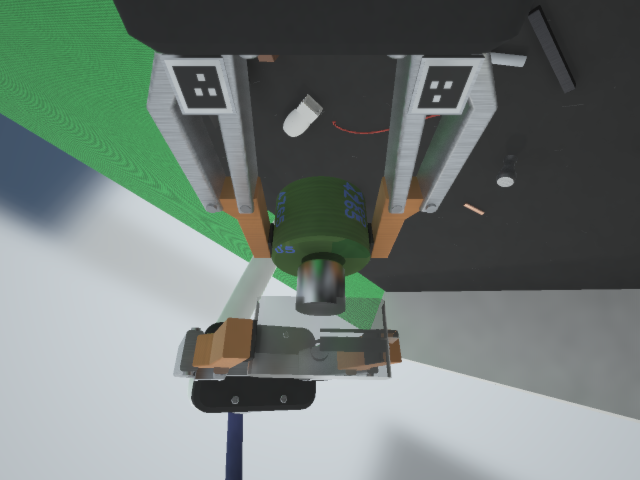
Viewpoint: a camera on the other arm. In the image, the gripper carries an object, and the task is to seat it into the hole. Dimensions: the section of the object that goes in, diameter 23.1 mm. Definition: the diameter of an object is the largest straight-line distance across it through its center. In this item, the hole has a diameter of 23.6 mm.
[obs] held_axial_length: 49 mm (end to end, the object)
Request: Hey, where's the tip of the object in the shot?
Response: (321, 268)
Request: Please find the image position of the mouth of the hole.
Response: (323, 261)
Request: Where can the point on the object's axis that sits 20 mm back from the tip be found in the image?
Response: (320, 308)
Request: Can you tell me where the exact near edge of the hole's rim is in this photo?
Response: (323, 252)
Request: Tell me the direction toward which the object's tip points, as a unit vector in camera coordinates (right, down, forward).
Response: [0.02, -0.88, 0.48]
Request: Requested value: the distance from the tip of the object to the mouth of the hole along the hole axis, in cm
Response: 0.78
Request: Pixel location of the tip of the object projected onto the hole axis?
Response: (323, 275)
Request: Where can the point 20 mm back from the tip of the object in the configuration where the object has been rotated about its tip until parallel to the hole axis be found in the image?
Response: (321, 308)
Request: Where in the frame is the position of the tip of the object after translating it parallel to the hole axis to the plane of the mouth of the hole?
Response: (321, 254)
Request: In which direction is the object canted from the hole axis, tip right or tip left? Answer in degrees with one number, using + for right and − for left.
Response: 1
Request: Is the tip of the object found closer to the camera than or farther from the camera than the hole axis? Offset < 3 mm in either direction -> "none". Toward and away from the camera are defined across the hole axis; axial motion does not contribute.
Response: closer
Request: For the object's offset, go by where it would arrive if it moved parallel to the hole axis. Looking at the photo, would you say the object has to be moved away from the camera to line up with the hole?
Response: Yes
